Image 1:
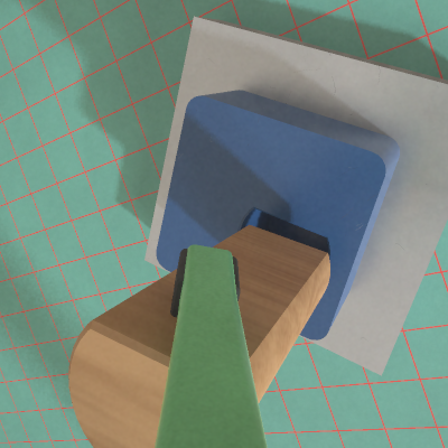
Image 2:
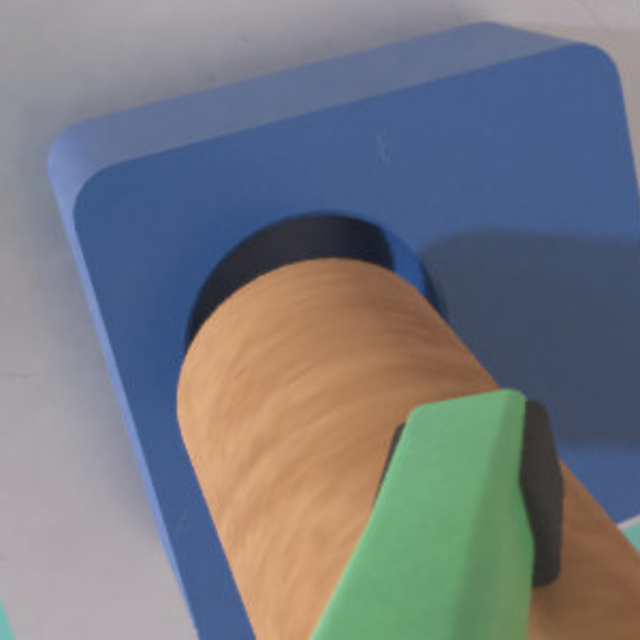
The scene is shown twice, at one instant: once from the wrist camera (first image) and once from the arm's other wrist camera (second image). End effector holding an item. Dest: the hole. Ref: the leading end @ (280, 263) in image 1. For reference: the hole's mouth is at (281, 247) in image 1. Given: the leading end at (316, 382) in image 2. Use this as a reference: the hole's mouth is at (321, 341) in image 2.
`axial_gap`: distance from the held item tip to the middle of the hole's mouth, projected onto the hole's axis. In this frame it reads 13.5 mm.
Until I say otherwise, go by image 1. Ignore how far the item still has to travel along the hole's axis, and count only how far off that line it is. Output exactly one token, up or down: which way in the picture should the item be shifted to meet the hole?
up
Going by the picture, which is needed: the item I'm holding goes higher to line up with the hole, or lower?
higher
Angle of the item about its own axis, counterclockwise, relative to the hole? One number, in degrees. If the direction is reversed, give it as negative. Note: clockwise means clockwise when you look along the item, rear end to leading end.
2
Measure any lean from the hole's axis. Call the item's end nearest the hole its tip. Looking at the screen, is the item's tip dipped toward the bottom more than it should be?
Yes
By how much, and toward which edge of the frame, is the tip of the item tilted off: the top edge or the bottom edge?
6° toward the bottom edge
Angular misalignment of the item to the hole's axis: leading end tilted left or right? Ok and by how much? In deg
4° left
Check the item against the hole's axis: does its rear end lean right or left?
right
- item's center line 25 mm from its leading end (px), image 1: (259, 285)
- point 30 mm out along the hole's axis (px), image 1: (251, 276)
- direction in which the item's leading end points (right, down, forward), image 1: [0.38, -0.11, 0.92]
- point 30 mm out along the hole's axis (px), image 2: (386, 411)
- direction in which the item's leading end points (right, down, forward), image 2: [-0.43, -0.33, 0.84]
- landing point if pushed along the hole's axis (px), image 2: (291, 352)
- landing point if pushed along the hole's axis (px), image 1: (292, 251)
